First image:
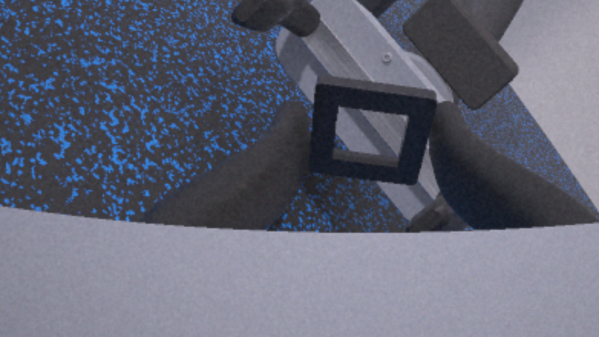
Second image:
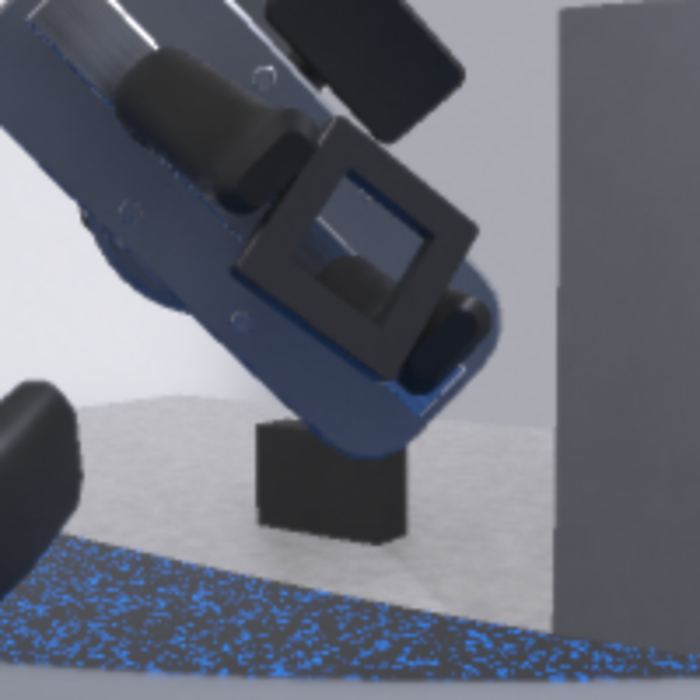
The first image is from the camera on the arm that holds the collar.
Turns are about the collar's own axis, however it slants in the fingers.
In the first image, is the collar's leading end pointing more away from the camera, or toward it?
Away
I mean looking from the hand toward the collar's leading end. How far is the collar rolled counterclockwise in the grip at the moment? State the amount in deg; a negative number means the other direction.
-7
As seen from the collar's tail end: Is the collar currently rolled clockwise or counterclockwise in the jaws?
Clockwise
